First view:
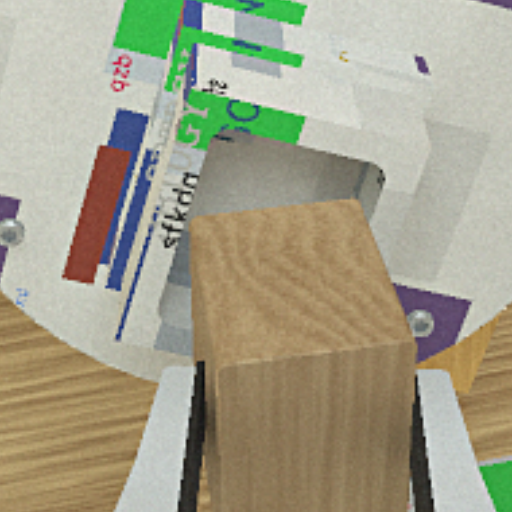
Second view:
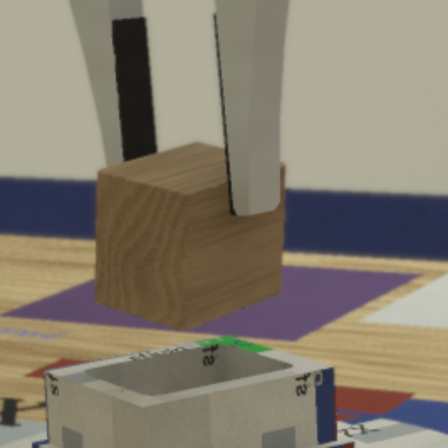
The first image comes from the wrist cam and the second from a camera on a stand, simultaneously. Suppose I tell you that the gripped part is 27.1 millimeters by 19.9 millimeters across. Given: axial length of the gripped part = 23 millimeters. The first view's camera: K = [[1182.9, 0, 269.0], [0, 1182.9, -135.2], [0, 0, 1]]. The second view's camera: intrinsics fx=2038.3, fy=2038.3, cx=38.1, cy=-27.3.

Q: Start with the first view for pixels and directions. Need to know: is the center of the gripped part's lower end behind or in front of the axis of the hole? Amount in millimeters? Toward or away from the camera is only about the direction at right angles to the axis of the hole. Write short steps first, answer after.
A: The first view: leading end at (275, 301), hole at (269, 245)
The second view: leading end at (188, 297), hole at (187, 368)
Let g be the gap along the axis, d the offset away from the first view's camera, and s the offset to the right in the first view
s ≈ 0.3 mm
In the first view it looks 6.3 mm out along the axis: 0.58 g + 0.81 d = 6.3
In the second view it looks 11.8 mm out along the axis: 0.97 g - 0.19 d - 0.15 s = 11.8
Solving: g = 12.0 mm, d = -0.8 mm
Answer: In front, 0.8 mm
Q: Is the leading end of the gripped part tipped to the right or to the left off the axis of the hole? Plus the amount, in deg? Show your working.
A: Leading end at (275, 301)
20 mm back along its center line: (310, 435)
If it were straight, that would be at (283, 430)
The difference has a component of 26.5 px to the right
At about 9.79 px/mm, that's 26.5 / 9.79 = 2.7 mm
Its rear end leans asin(2.7 / 20) = 8° that way, so its leading end points to the left
Answer: Left, 8 deg
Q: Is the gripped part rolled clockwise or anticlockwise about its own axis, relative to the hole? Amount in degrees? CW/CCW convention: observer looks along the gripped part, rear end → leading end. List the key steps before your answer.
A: Across its leading end, its midline runs from (191, 311) to (357, 291)
Matched to the hole, that would run from (194, 291) to (353, 310)
So it's rolled about 17° anticlockwise
Answer: Anticlockwise, 17 deg
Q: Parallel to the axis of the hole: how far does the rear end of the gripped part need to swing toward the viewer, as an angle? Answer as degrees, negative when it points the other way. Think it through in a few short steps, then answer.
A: Leading end at (275, 301)
20 mm back along its center line: (310, 435)
If it were straight, that would be at (283, 430)
The difference has a component of 8.8 px away from the viewer
At about 7.86 px/mm, that's 8.8 / 7.86 = 1.1 mm
Its rear end leans asin(1.1 / 20) = 3° that way, so its leading end points toward the viewer
Answer: 3
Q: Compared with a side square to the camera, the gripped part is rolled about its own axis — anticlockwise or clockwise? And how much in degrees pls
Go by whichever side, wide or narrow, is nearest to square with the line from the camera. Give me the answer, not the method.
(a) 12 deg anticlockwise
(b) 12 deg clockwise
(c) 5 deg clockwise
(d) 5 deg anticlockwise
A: b
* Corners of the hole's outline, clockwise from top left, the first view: (214, 125), (390, 166), (320, 358), (153, 321)
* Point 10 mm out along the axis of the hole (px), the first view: (272, 297)
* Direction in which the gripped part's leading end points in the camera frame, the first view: [-0.18, -0.35, 0.92]
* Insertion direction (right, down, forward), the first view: [-0.04, -0.31, 0.95]
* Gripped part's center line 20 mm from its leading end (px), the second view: (191, 183)
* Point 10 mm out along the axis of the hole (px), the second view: (184, 310)
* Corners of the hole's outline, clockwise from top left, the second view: (76, 371), (221, 342), (299, 366), (149, 397)
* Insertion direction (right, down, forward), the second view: [0.05, 1.00, 0.05]
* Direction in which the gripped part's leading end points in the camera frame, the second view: [-0.01, 0.98, 0.18]
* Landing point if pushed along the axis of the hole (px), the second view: (192, 367)
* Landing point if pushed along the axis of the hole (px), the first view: (271, 239)
